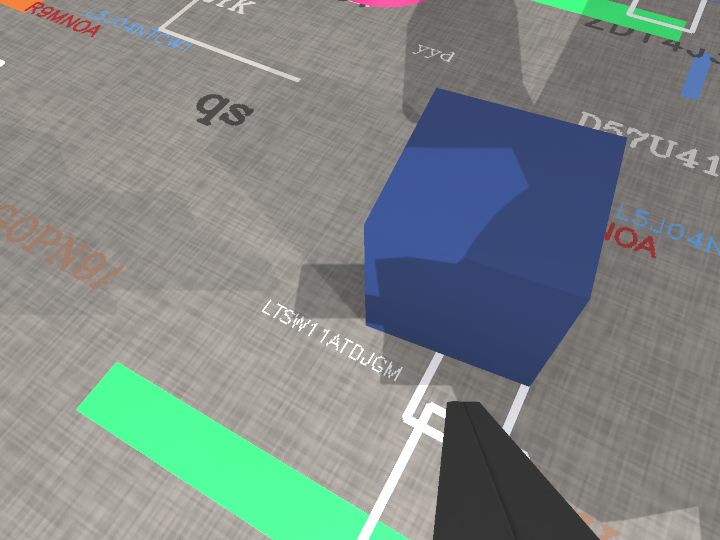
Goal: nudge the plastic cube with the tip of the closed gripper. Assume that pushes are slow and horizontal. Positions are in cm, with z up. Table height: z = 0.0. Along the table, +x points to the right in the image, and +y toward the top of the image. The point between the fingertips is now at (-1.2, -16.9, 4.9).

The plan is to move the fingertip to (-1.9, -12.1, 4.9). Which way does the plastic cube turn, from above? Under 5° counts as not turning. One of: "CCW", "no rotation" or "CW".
CW

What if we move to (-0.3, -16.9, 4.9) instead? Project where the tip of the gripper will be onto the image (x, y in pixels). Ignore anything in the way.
(503, 413)

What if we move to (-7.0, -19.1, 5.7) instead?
(160, 520)

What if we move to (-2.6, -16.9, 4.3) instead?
(393, 422)

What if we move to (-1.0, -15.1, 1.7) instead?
(446, 387)
